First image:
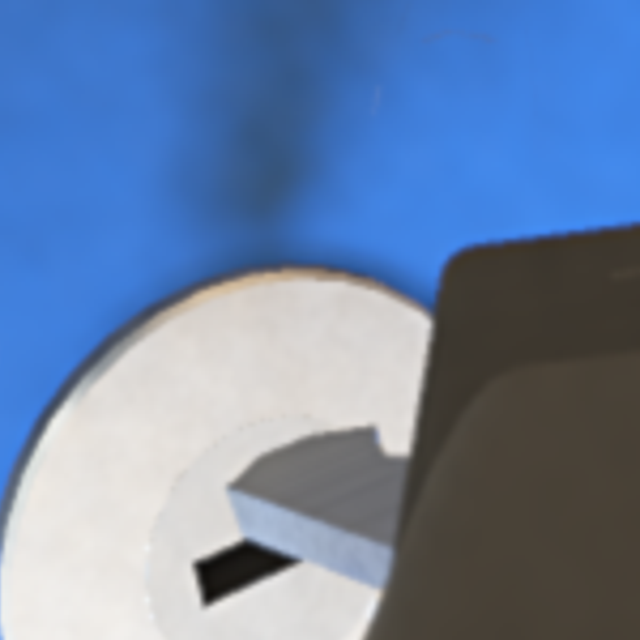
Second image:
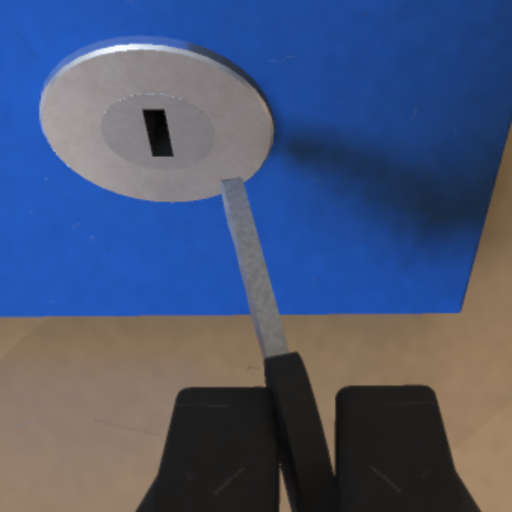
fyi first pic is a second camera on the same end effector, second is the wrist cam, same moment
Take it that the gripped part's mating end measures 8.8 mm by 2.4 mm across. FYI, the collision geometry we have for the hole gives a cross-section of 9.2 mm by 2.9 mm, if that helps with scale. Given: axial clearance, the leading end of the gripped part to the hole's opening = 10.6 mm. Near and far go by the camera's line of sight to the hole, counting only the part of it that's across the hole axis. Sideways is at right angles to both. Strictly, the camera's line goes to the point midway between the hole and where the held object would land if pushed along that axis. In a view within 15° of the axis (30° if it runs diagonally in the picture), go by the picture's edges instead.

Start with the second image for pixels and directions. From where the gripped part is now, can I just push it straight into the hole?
Not yet. Swing the gripped part's tail end 12° left and 6° farther from the camera, pivoting on its tip. Move the gripped part 9 mm left and 4 mm farther from the camera. Then slide it straight in.
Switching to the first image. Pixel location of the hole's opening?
(273, 550)
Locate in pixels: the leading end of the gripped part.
(292, 467)
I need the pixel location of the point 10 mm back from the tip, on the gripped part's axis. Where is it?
(377, 496)
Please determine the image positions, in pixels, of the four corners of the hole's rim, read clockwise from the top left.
(190, 562), (342, 492), (352, 538), (202, 609)
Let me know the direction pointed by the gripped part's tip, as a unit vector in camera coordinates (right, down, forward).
[-0.52, -0.13, 0.84]
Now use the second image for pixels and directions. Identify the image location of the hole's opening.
(158, 133)
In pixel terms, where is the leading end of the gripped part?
(230, 186)
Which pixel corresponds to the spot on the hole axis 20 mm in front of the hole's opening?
(149, 261)
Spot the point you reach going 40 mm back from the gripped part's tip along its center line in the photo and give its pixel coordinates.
(303, 466)
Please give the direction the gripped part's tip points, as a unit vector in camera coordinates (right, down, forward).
[-0.24, -0.85, 0.46]
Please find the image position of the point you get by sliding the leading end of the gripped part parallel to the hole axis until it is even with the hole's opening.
(232, 119)
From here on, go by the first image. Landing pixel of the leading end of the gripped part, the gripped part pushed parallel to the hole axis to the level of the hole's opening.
(188, 404)
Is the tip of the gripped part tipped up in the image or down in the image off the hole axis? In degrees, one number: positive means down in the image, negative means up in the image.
5
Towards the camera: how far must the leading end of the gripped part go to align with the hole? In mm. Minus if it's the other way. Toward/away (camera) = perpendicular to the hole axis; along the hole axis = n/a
-9
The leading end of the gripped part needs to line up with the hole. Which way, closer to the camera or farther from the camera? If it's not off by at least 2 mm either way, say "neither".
farther
